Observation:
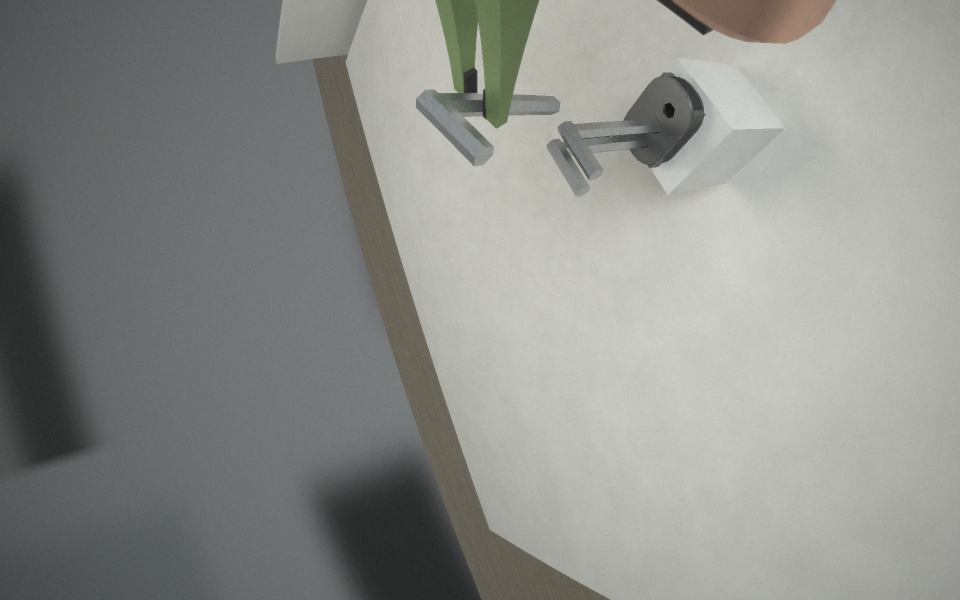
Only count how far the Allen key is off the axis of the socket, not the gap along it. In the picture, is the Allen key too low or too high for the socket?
It's too high in the picture.
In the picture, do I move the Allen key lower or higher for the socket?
Move it lower in the picture.
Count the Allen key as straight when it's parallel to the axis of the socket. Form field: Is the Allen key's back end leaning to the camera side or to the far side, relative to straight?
The back end leans 20.7° to the camera side.
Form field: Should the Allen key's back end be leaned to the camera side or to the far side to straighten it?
The back end should be leaned 20.7° to the far side.
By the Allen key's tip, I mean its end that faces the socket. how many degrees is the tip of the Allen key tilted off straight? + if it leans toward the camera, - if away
-20.7°
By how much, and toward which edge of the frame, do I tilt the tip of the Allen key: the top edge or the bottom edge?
2.3° toward the top edge
